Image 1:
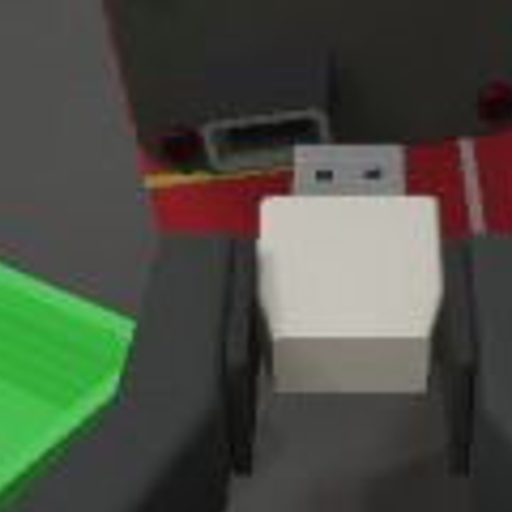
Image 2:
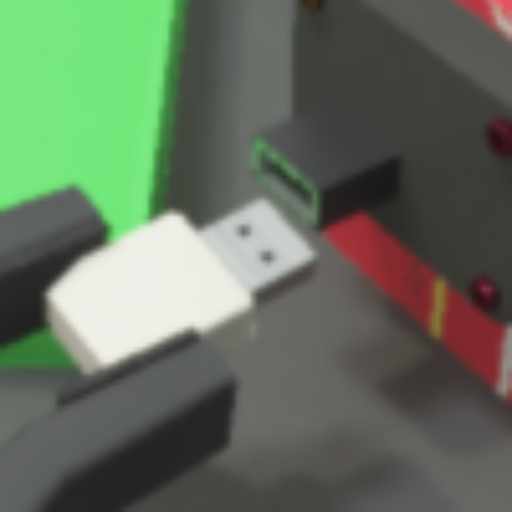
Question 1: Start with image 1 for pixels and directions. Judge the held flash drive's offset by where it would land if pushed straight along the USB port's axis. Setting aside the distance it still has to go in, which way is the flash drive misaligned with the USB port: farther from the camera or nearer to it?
Nearer
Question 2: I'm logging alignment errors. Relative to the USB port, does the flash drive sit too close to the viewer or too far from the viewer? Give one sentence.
It sits too close to the viewer.
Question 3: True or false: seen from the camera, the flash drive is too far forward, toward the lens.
True
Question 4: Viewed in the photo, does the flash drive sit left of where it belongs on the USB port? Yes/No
No
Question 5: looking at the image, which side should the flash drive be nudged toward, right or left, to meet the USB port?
left
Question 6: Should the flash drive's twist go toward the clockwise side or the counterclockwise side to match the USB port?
counterclockwise
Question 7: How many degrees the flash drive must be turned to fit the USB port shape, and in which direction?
8.9° counterclockwise
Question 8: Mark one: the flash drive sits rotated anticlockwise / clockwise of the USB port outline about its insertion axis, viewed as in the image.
clockwise
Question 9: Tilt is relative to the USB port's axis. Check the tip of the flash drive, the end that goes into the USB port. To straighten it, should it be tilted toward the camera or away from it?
Away from it
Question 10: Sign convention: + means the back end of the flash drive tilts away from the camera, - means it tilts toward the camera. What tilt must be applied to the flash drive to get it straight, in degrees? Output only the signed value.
-4.9
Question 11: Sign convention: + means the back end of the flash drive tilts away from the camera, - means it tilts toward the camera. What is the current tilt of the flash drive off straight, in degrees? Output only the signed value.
+4.9
